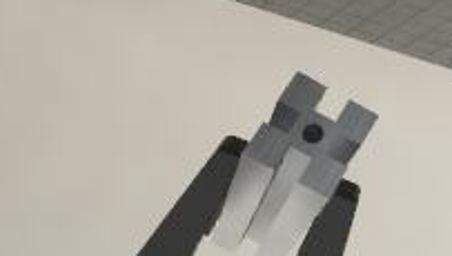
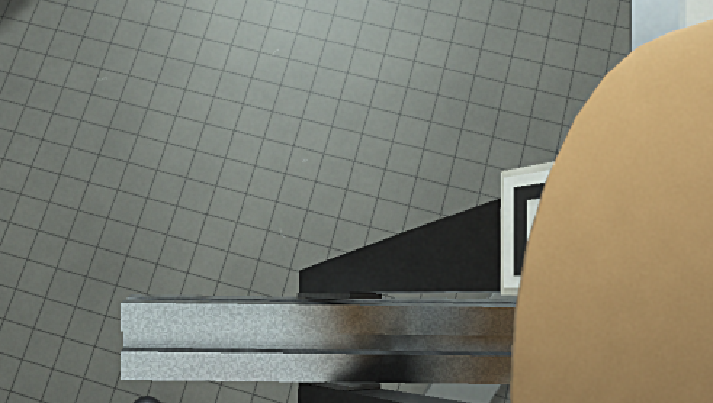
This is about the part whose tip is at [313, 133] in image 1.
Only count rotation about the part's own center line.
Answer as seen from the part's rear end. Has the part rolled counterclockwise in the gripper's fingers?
yes
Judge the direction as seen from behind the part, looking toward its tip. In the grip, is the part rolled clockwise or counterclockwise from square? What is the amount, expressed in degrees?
counterclockwise, 7°
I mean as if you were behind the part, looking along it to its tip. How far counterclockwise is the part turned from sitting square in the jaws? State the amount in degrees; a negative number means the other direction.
7
